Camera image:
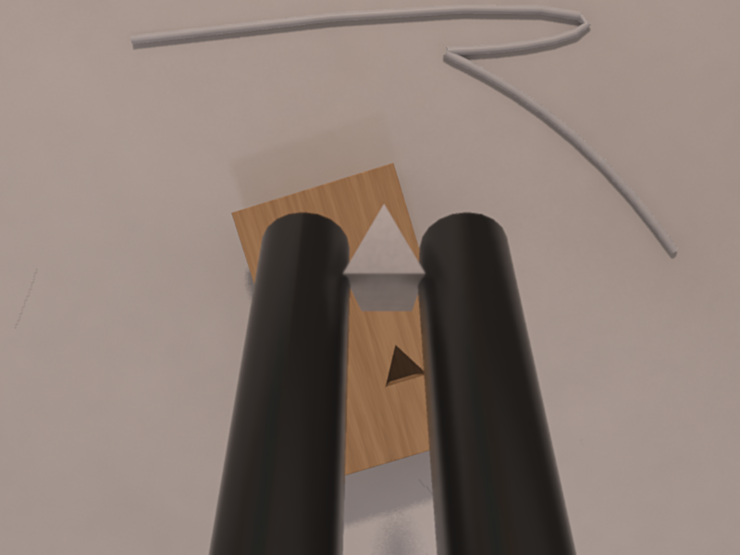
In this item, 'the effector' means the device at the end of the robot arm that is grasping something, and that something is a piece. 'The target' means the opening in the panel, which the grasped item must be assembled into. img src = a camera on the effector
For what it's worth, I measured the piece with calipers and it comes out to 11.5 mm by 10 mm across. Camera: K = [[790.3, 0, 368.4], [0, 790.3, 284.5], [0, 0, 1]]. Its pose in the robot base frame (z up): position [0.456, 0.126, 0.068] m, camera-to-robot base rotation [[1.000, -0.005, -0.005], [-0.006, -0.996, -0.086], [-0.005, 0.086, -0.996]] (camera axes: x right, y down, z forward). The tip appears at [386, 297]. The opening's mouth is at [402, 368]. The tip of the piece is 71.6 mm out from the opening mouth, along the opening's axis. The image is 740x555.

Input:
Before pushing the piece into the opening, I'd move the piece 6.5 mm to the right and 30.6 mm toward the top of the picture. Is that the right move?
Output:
Not yet. That move goes the wrong way. Tilt the piece's tail end 11° toward the bottom of the picture, pivoting on its tip. Twist it 17° anticlockwise, as seen from its tail end. Move the piece 6.5 mm to the right and 30.6 mm toward the bottom of the picture. Then slide it straight in.

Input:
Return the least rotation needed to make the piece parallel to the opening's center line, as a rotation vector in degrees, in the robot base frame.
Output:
[11, 1, 0]

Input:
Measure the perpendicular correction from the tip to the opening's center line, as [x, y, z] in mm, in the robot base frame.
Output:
[6.3, -30.7, 0.0]

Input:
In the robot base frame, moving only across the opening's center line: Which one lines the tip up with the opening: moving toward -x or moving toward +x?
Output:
+x

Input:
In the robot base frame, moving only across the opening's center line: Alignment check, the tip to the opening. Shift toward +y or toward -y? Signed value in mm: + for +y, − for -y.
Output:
-30.7
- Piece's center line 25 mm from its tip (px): [386, 285]
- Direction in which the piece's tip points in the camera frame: [0.03, 0.11, 0.99]
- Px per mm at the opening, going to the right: 3.1
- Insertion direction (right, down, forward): [0.00, -0.09, 1.00]
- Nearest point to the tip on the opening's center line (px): [414, 427]
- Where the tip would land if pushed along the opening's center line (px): [382, 274]
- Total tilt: 11°
